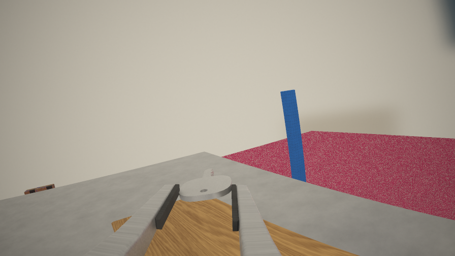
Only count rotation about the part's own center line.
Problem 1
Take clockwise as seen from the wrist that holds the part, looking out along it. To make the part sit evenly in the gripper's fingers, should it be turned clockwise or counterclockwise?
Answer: clockwise
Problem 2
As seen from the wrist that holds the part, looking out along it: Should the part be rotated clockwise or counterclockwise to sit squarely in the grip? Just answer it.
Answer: clockwise
